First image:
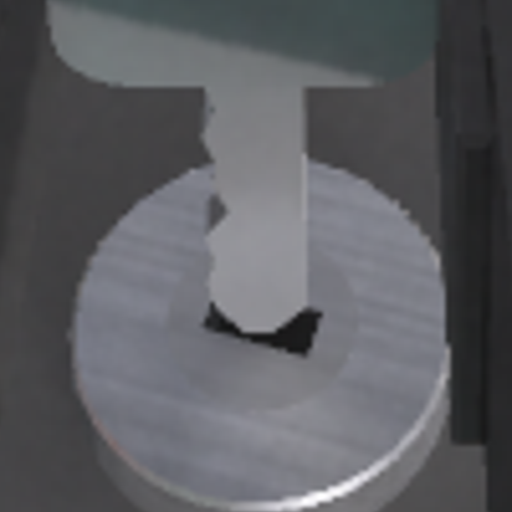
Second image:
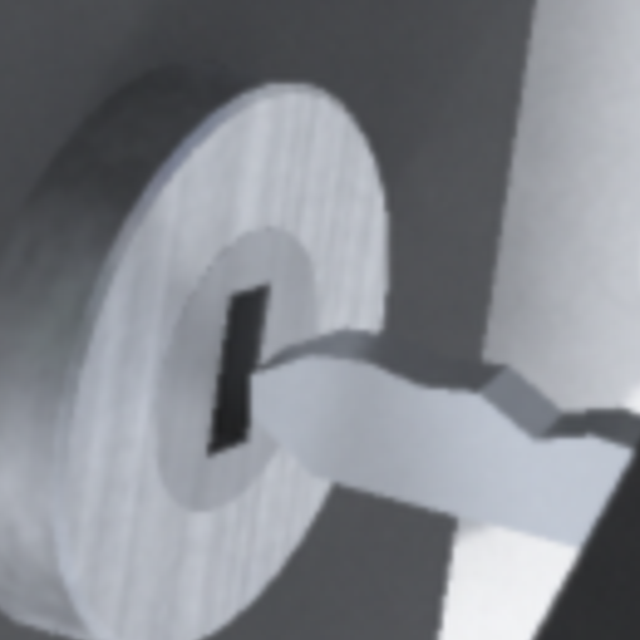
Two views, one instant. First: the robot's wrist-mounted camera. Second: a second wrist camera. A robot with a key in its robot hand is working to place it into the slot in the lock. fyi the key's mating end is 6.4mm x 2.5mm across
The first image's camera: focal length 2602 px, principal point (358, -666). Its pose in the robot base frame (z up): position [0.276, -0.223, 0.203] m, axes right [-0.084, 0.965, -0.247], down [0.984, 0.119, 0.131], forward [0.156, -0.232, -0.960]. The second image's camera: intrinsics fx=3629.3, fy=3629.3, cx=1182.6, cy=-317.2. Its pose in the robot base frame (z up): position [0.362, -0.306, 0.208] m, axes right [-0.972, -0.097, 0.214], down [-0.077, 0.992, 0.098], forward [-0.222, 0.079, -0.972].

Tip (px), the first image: (259, 313)
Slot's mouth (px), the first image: (262, 320)
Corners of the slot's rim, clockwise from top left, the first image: (218, 283), (323, 312), (307, 358), (201, 328)
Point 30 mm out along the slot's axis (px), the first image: (250, 41)
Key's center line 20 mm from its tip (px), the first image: (250, 132)
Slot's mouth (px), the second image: (238, 369)
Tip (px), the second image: (267, 380)
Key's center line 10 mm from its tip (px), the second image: (473, 435)
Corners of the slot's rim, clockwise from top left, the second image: (228, 294), (271, 281), (247, 441), (204, 458)
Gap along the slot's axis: 1.8 mm
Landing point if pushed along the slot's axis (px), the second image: (230, 371)
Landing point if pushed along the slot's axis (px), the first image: (259, 328)
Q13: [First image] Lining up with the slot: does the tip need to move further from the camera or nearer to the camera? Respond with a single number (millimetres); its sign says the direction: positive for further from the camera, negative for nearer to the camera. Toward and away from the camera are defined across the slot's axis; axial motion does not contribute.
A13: +0.5
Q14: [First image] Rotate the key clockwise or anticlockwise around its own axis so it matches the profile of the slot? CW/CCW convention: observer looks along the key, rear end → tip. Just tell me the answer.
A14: Clockwise
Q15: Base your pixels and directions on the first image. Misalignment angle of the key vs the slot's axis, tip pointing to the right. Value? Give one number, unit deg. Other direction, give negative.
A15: 0
